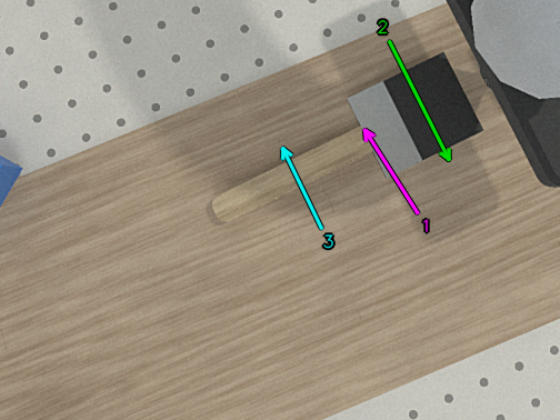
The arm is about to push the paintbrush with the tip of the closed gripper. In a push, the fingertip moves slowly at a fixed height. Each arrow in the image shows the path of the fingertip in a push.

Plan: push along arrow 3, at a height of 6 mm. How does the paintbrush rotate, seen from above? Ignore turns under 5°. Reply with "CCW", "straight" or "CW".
CW
